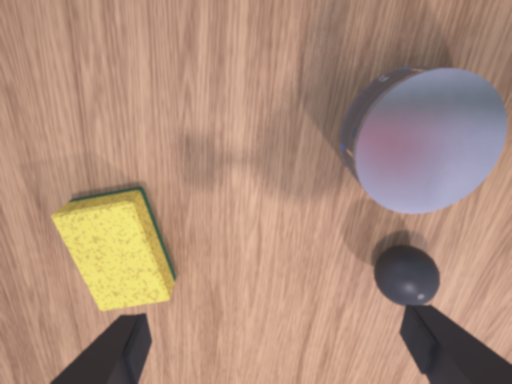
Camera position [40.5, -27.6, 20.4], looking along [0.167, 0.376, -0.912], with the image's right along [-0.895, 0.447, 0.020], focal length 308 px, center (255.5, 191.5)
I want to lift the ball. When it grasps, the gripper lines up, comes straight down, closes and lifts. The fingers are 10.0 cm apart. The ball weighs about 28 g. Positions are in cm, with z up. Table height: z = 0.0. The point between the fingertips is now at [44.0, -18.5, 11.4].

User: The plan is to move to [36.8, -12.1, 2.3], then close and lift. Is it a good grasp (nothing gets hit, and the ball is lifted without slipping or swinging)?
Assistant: No

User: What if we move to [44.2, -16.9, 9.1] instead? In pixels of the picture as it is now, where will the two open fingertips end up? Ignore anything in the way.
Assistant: [179, 311] and [385, 304]
